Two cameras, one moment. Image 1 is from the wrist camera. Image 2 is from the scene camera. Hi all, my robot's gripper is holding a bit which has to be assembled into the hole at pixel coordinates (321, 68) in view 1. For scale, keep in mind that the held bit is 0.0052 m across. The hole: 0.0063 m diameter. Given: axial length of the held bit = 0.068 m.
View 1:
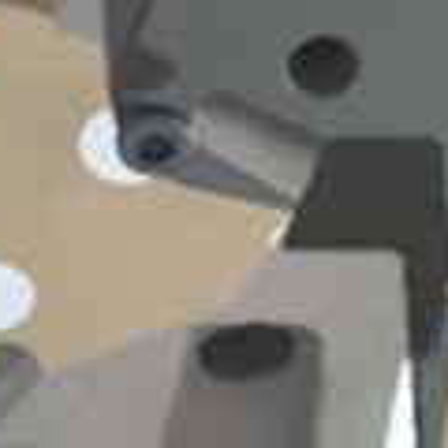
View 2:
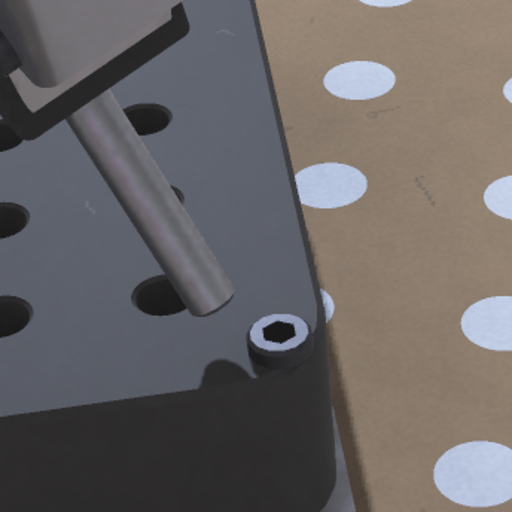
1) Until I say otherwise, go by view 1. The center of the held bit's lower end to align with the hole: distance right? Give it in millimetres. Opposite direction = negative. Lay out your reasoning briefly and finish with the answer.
Leading end at (215, 119), hole at (321, 68)
Gap along the axis ≈ 4.5 mm
Pushed straight in, it lands at (210, 89)
Its miss has a component of 112.7 px left
Scale that way ≈ 11.41 px/mm
Offset = 112.7 / 11.41 = 9.9 mm
Answer: 9.9
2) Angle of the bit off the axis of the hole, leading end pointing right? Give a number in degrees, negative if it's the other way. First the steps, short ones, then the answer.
Leading end at (215, 119)
10 mm back along its center line: (280, 152)
If it were straight, that would be at (228, 192)
The difference has a component of 59.9 px right
At about 12.61 px/mm, that's 59.9 / 12.61 = 4.8 mm
Its tail end leans asin(4.8 / 10) = 29° that way, so its leading end points left
Answer: -29
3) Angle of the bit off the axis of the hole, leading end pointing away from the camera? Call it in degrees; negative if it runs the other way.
11
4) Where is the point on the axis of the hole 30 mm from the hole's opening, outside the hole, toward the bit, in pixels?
(386, 298)
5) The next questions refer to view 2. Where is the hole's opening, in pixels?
(164, 294)
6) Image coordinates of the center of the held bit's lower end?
(215, 305)
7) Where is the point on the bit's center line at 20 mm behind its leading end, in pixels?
(113, 145)
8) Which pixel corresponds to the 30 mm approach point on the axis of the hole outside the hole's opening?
(131, 59)
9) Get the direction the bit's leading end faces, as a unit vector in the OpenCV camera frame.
[0.45, 0.81, 0.37]
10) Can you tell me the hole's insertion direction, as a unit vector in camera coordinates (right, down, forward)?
[-0.01, 0.79, 0.62]
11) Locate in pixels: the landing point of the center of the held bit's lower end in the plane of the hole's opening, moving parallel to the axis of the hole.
(219, 337)
